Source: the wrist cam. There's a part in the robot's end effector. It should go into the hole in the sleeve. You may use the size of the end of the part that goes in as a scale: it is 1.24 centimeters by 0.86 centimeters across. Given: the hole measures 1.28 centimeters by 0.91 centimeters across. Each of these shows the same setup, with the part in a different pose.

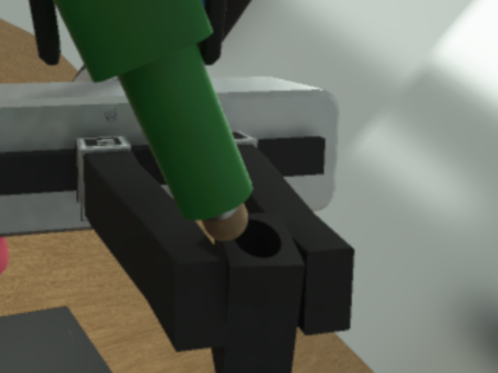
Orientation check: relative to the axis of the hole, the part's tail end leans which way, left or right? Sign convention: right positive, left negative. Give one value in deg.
-21.8
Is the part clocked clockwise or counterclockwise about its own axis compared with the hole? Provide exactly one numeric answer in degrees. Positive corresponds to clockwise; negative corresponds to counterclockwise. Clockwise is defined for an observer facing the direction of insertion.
-0.2
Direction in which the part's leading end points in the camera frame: [0.38, 0.86, 0.34]

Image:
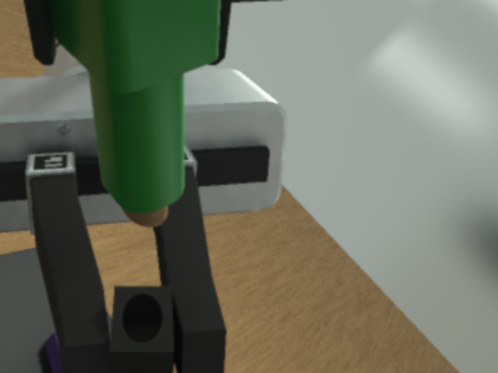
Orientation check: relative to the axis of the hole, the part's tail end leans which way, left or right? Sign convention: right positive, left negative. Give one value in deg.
-2.1
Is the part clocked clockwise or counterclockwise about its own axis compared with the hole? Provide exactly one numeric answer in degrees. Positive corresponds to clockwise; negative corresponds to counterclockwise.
-31.8
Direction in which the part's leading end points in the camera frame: [0.04, 0.81, 0.58]

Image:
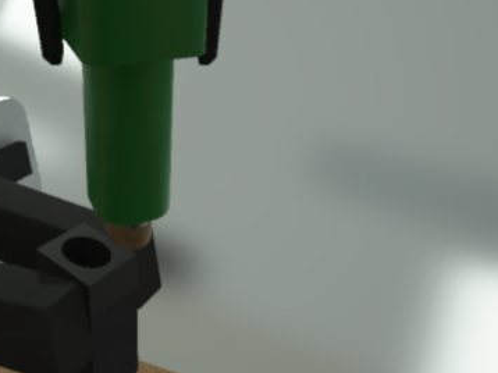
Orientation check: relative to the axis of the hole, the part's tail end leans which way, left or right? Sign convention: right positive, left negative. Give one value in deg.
0.5
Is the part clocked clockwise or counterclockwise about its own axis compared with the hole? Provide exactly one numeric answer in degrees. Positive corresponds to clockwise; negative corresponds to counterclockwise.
27.3
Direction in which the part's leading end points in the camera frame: [-0.01, 0.92, 0.39]

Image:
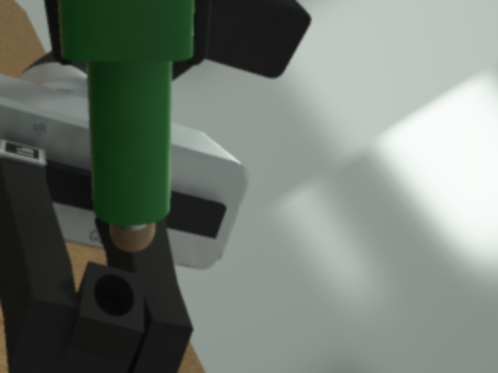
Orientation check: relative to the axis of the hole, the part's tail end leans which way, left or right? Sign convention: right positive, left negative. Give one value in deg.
-18.1
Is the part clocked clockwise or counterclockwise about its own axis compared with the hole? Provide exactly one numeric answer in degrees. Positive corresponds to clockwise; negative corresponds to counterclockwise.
0.3
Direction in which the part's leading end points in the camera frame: [0.00, 0.93, 0.38]

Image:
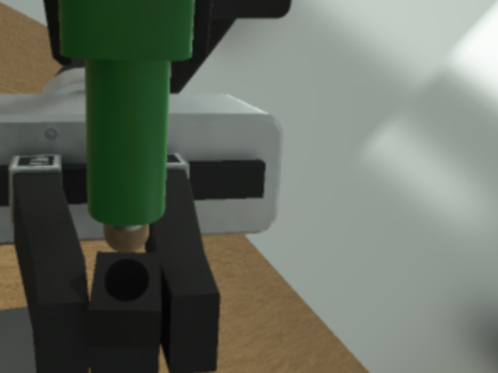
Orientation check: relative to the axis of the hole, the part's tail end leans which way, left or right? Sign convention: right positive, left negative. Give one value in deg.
0.1
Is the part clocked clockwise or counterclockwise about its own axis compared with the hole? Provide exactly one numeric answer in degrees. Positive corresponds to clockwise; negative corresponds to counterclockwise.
0.0
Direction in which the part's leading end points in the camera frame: [-0.03, 0.93, 0.36]

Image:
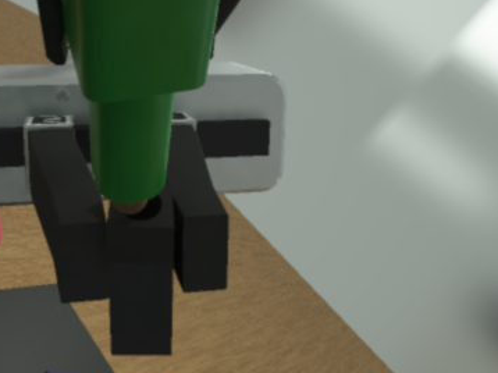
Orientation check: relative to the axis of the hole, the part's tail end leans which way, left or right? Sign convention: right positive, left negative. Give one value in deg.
2.1
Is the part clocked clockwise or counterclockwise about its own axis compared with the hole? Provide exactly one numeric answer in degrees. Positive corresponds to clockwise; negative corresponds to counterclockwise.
-16.0
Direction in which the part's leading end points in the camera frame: [-0.05, 0.73, 0.68]

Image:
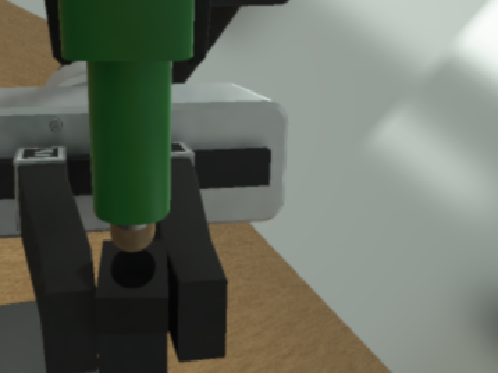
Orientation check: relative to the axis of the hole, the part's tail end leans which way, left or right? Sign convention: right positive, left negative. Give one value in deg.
0.0
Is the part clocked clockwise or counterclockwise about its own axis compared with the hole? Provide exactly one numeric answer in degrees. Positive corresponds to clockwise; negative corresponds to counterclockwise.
0.0
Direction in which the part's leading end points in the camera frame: [0.00, 0.93, 0.38]

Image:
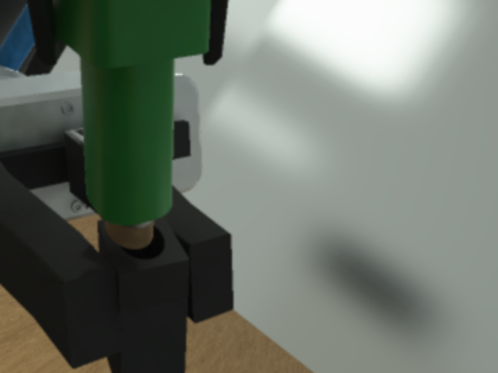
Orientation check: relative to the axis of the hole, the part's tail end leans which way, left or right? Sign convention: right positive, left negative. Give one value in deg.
0.2
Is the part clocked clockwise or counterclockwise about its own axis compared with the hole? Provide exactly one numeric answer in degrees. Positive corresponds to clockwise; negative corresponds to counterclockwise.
-8.5
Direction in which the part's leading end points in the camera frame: [-0.01, 0.92, 0.40]
